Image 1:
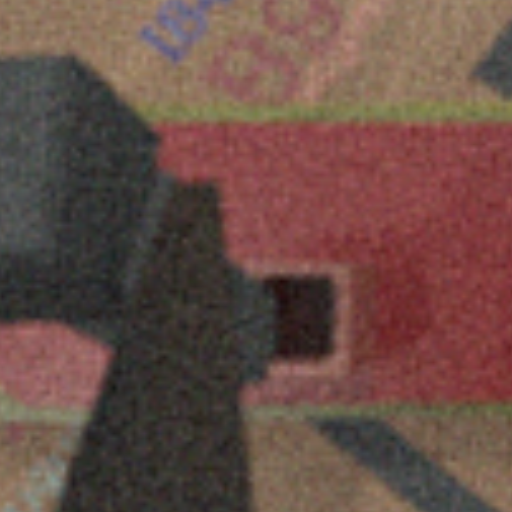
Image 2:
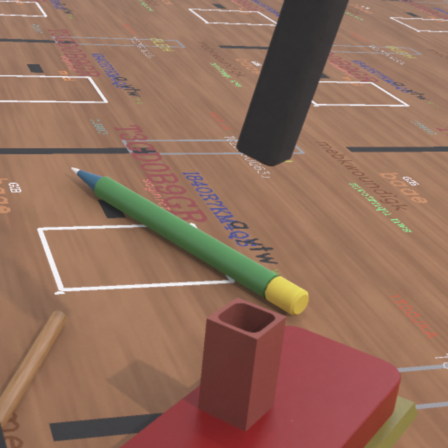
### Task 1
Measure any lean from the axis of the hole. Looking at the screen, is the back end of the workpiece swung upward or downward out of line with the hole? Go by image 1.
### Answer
upward
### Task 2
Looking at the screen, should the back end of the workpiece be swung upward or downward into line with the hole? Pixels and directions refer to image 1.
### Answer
downward
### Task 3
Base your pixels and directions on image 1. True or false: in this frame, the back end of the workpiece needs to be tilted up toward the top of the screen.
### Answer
False
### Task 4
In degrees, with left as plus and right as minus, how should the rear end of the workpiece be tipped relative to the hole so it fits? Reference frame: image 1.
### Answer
-3°
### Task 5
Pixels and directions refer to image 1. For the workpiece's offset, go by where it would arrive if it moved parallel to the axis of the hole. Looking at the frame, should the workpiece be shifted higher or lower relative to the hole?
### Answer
Higher
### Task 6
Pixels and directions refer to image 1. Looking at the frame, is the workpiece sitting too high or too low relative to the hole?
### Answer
Too low
